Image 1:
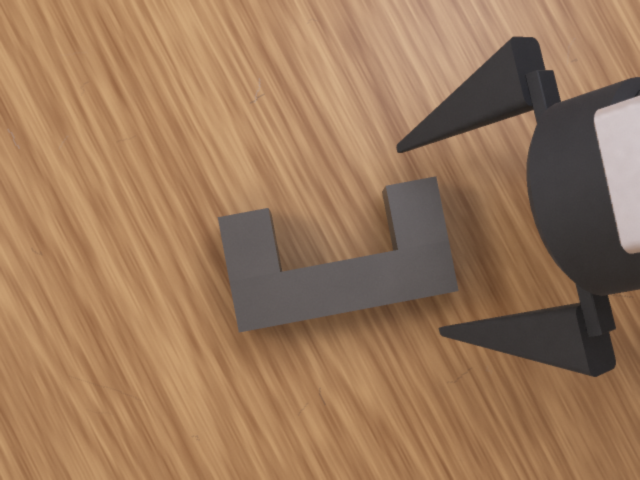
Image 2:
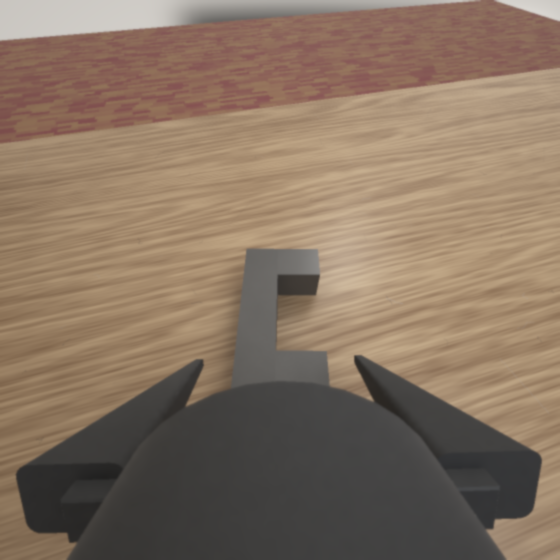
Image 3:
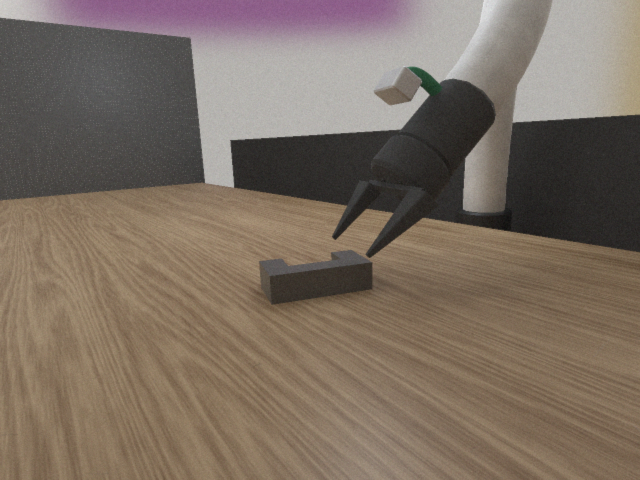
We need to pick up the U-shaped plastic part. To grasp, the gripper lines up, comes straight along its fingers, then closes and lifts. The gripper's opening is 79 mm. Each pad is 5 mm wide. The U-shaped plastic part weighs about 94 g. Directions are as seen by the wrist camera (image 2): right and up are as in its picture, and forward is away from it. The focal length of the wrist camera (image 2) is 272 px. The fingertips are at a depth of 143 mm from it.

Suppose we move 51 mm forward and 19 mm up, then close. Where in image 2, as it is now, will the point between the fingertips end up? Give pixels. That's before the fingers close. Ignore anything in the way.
(279, 313)

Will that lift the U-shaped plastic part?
Yes
